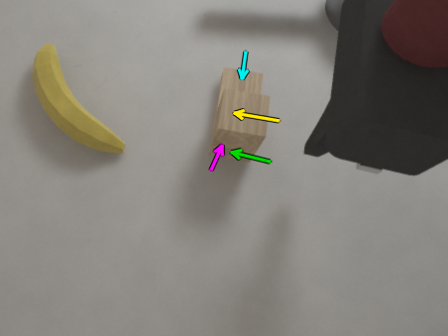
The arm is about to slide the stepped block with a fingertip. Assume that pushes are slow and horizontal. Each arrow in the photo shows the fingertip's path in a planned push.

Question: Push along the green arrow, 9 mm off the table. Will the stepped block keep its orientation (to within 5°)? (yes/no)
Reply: no
